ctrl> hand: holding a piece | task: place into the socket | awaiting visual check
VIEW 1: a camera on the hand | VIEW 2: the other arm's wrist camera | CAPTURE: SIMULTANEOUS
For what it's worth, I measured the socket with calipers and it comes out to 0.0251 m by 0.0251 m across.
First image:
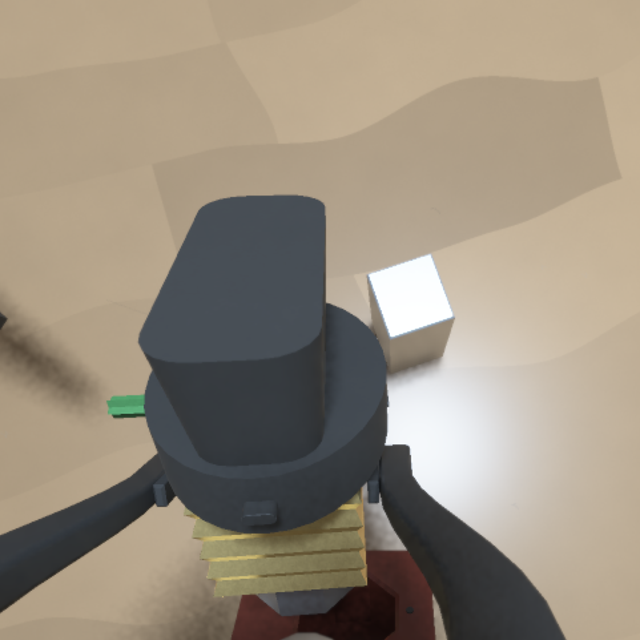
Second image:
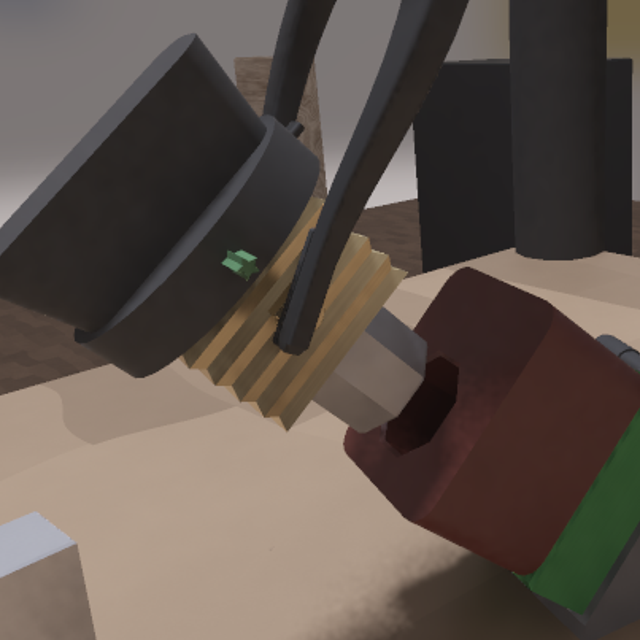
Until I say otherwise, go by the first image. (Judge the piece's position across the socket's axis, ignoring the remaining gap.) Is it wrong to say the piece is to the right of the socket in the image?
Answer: Yes

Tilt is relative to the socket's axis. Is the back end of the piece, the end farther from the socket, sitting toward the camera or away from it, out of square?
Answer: Toward the camera

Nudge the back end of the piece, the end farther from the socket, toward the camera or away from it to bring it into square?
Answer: Away from it
